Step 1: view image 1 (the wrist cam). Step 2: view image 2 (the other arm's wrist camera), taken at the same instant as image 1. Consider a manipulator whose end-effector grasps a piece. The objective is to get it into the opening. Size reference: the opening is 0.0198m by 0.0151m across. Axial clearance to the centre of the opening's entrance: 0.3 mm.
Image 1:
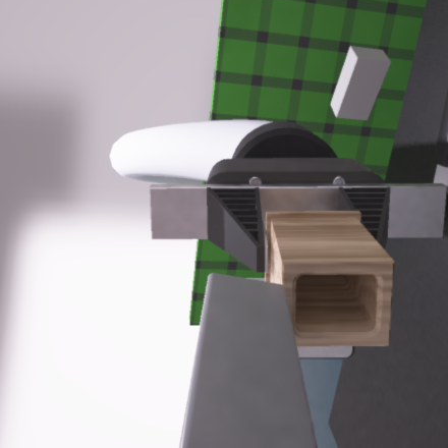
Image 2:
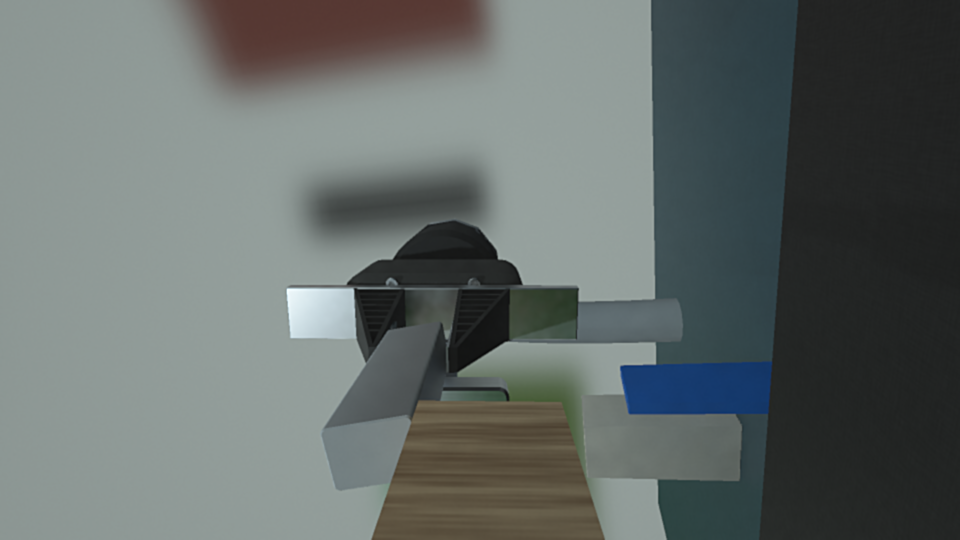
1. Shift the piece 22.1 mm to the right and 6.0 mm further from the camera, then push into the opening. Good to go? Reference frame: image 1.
Not yet. Twist the piece 10° anticlockwise, as seen from its rear end. Then make that move, and push it straight in.
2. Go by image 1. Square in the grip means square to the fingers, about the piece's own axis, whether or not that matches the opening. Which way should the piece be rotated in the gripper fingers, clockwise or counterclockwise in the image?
Counterclockwise
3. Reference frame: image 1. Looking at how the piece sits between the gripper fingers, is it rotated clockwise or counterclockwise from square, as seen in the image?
Clockwise
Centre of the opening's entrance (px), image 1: (337, 305)
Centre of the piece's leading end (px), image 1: (242, 304)
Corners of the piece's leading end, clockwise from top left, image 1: (209, 271), (285, 284), (274, 336), (199, 323)
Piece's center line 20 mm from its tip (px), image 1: (242, 351)
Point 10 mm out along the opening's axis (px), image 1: (346, 326)
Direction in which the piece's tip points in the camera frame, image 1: [0.00, -0.19, 0.98]
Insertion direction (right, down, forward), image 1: [-0.02, -0.19, 0.98]
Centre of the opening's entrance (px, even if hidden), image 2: (489, 453)
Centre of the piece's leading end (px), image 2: (372, 454)
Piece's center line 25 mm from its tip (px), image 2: (396, 396)
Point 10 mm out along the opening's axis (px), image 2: (489, 427)
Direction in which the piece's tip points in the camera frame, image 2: [-0.01, 0.18, -0.98]
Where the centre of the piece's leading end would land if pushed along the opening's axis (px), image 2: (372, 455)
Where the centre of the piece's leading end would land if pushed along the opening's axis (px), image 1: (242, 303)
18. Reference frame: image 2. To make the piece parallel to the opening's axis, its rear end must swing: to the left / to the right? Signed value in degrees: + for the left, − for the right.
-1
